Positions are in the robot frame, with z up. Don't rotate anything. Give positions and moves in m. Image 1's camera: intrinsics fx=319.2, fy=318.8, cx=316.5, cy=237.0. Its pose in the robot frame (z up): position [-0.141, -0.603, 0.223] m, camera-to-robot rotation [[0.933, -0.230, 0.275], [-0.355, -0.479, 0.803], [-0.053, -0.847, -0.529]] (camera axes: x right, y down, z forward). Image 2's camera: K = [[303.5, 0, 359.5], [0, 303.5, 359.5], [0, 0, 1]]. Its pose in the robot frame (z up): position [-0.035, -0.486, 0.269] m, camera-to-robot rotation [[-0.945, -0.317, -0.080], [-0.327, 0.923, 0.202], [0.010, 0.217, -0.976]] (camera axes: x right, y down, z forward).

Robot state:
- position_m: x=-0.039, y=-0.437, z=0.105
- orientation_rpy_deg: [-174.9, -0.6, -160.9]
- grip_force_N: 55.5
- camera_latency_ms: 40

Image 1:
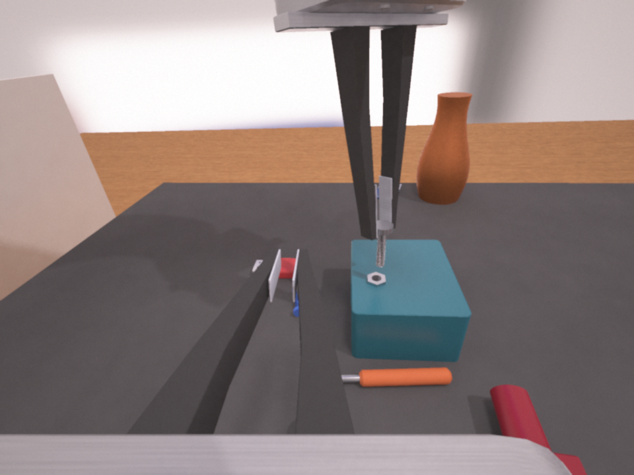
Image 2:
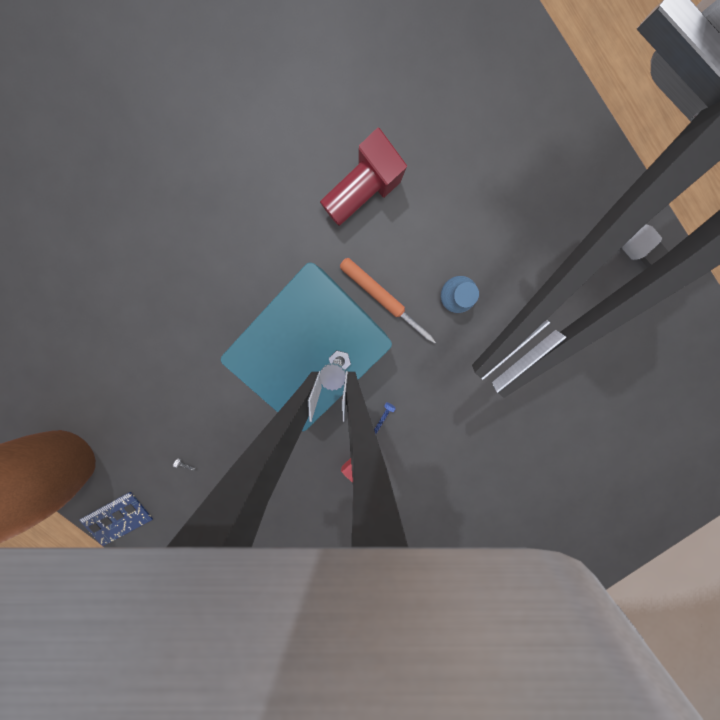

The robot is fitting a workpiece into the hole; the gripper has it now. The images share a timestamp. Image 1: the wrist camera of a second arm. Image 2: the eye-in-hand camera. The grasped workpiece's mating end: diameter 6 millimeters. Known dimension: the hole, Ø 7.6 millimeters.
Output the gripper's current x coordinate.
-0.039
